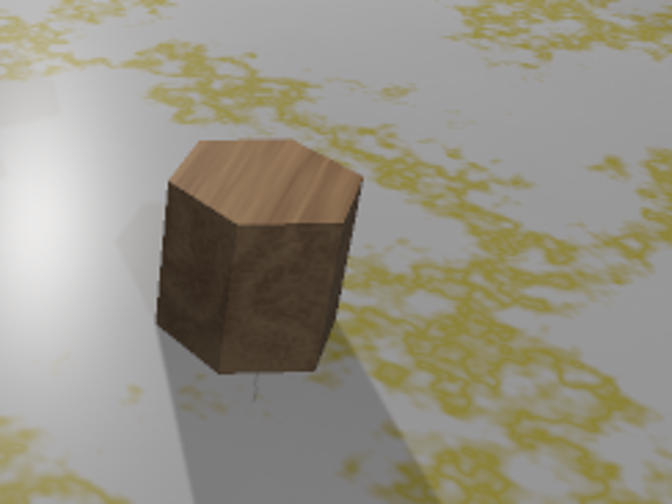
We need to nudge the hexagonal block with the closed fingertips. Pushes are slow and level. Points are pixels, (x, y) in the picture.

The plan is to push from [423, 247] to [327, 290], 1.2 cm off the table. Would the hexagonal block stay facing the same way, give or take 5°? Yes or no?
No
